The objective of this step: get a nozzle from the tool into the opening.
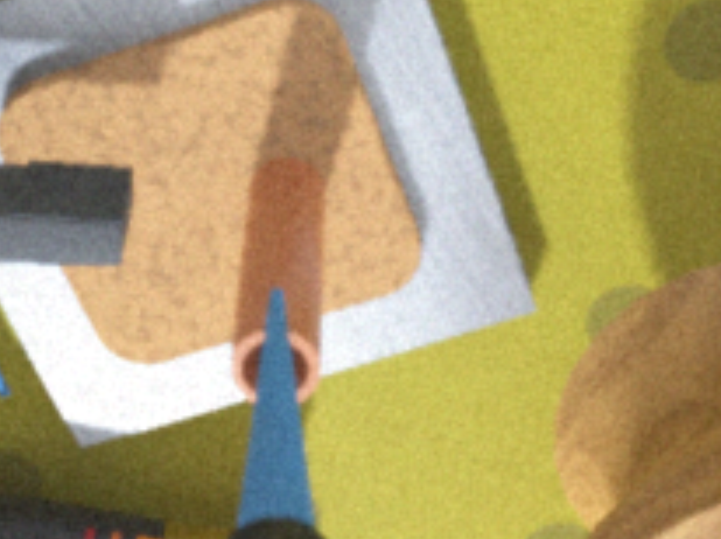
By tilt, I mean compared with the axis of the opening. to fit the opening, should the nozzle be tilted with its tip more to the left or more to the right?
right
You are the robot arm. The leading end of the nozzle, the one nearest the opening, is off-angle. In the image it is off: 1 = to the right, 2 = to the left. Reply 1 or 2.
2
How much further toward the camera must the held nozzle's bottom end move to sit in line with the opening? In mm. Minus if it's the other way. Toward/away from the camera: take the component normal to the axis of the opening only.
-16.1
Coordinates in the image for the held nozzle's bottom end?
(276,293)
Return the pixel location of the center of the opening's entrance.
(275,369)
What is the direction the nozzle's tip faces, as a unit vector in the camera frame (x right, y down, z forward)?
[-0.02, -0.49, 0.87]
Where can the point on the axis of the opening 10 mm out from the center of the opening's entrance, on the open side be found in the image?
(271,415)
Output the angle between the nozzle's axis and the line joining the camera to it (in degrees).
32°
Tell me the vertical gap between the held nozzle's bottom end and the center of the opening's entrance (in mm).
7.3 mm
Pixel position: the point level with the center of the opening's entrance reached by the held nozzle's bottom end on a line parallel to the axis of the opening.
(278,262)
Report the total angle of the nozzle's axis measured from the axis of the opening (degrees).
2°
